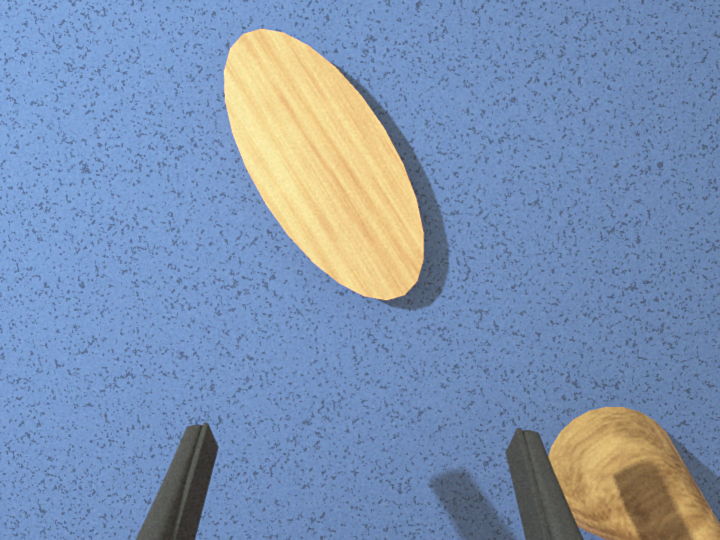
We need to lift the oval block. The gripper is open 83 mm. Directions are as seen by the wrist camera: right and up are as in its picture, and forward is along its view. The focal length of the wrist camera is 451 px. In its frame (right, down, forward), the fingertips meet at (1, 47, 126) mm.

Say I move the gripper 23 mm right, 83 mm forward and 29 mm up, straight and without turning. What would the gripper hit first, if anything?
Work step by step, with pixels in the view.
Path of the gripper's tip: (361, 437) to (411, 308)
Height above the table: 77 mm to -7 mm
After 79 mm, a finger hits the table at (311, 328).
Answer: The table
